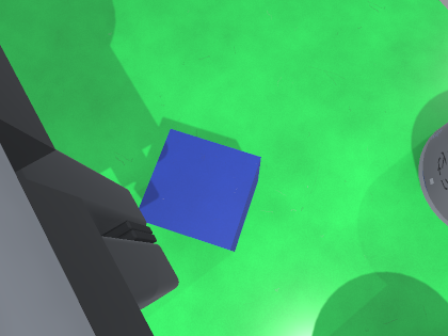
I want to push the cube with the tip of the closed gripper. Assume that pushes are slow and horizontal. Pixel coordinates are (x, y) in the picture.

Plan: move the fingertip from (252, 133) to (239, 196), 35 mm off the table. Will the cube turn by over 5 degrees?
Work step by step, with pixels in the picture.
In the picture, it goes mostly down.
The center of mass is at (206, 196). Projected to the push's height, it's at (203, 192).
The push's line passes right of the center of mass.
Pushing down, right of the center of mass, turns it clockwise.
Answer: Yes.
